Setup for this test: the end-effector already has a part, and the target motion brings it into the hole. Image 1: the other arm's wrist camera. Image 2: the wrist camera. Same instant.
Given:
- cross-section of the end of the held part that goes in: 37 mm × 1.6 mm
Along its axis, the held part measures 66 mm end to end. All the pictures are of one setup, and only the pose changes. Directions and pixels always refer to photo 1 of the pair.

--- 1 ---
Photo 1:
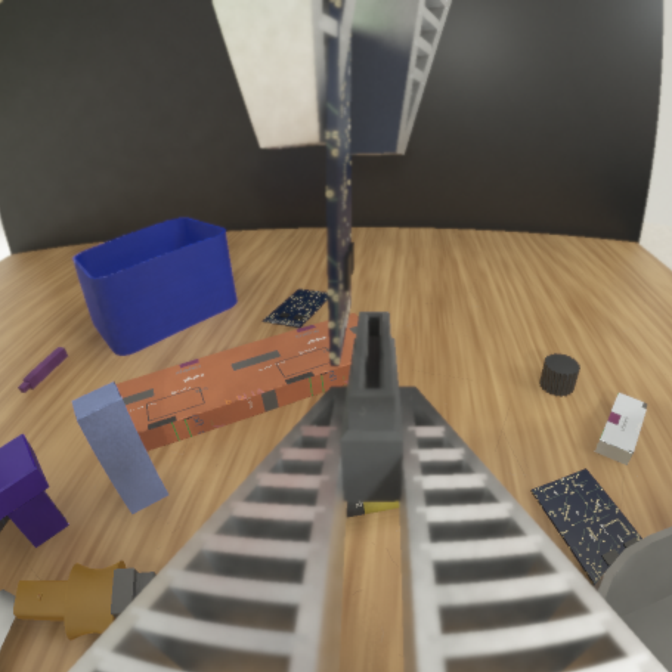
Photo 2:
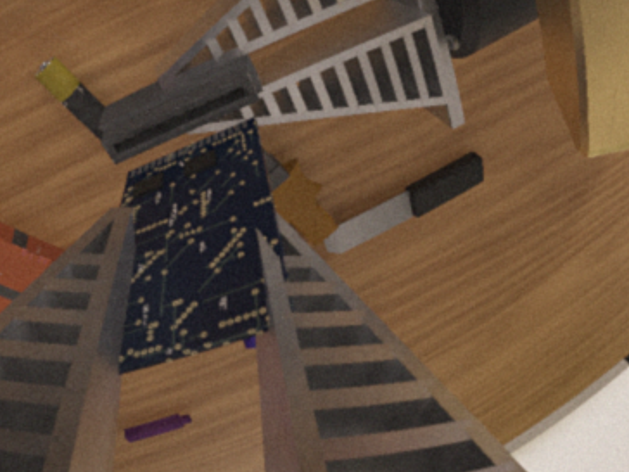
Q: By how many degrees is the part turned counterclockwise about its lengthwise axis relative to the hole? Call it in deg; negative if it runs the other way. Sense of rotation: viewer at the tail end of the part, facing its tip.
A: 0
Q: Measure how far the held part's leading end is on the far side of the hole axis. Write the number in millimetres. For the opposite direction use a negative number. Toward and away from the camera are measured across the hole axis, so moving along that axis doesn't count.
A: 0
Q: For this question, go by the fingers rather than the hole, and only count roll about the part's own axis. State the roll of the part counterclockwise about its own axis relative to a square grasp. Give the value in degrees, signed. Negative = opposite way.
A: 27

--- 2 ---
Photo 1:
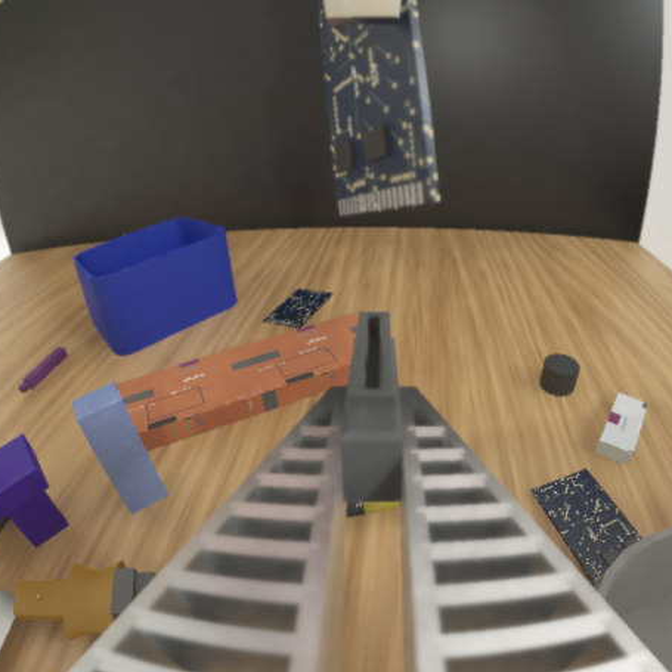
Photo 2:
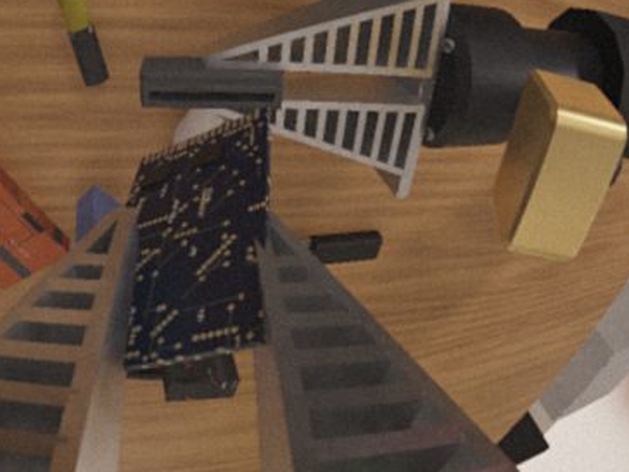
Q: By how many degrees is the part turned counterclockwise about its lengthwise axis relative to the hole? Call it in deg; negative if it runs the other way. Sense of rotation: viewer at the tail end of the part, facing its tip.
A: 30
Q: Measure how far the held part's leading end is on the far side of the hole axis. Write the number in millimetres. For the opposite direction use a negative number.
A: 3
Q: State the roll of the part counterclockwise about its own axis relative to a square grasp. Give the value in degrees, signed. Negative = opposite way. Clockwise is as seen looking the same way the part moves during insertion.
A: 30

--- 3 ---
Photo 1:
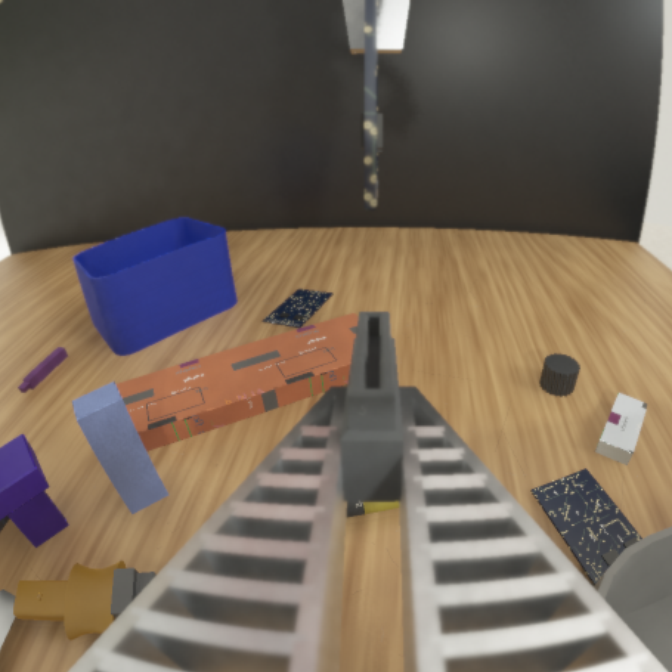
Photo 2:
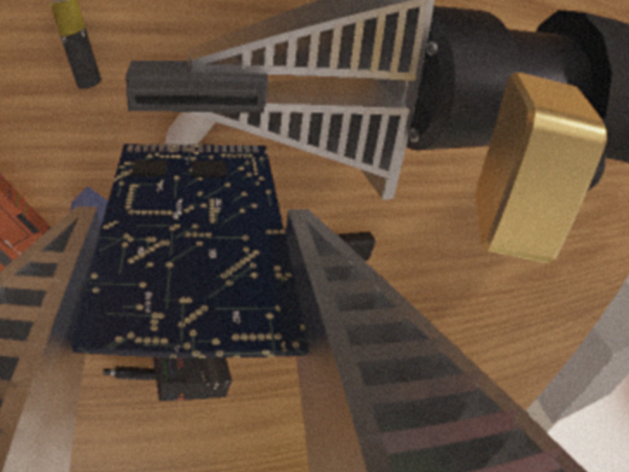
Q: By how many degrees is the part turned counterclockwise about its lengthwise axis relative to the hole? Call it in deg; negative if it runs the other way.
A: 0
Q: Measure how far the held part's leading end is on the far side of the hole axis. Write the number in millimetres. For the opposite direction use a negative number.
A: 0
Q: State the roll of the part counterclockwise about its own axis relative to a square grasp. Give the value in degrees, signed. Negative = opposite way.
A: 0

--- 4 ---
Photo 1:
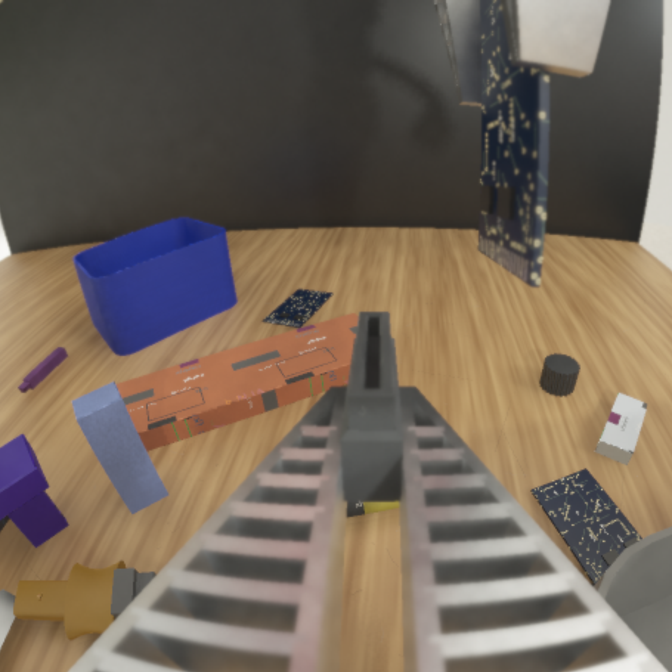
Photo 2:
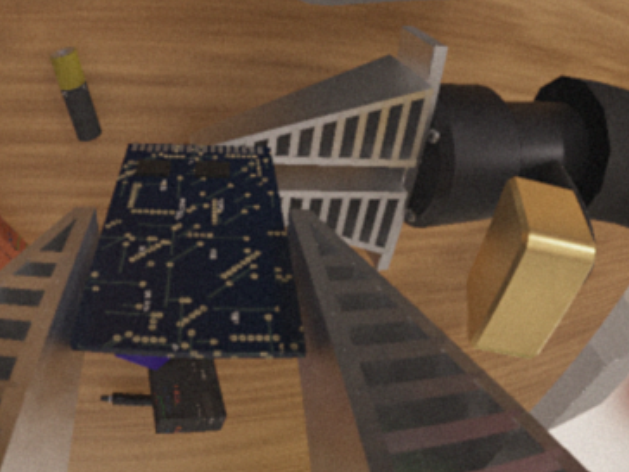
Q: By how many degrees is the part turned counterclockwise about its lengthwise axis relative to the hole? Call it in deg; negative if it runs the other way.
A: 1
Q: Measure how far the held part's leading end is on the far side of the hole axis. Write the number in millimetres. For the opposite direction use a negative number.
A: 4
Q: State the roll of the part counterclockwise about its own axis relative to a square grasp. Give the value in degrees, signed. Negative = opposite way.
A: 0

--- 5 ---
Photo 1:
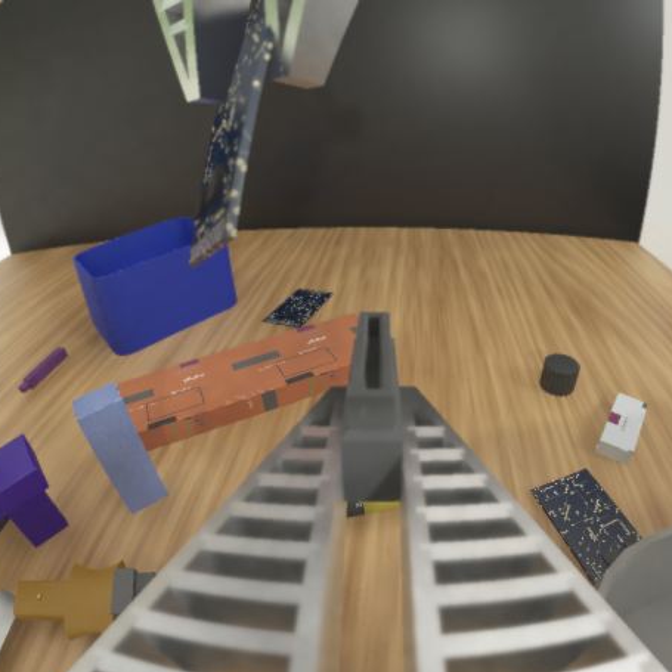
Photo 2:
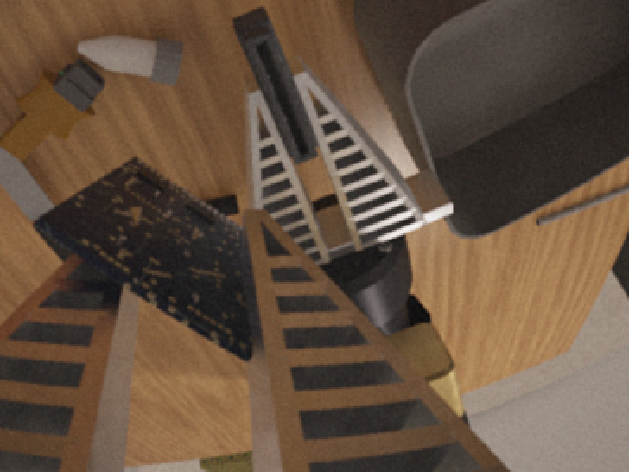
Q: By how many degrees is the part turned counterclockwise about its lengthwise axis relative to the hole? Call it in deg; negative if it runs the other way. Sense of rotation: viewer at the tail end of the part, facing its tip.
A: 33
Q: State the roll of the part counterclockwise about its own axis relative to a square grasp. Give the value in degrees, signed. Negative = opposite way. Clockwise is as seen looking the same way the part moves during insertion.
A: -33

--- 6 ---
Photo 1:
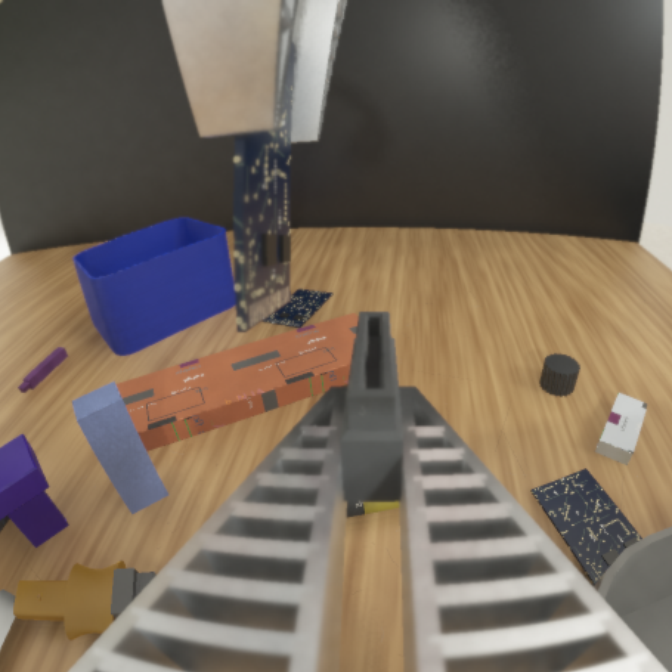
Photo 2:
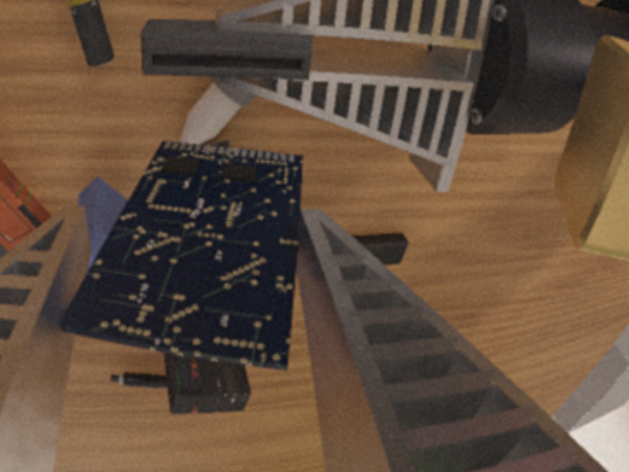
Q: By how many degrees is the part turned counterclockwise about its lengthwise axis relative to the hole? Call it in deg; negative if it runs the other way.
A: 0
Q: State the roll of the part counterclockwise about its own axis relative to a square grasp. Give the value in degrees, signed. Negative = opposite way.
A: 0
